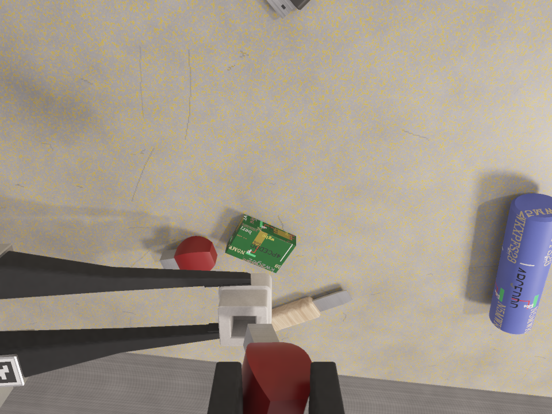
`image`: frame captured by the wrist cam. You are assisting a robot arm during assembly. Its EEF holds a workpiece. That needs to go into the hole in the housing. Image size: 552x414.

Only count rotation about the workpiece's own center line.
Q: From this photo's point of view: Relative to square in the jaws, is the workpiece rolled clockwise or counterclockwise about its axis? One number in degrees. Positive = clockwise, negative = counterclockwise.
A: +12.3
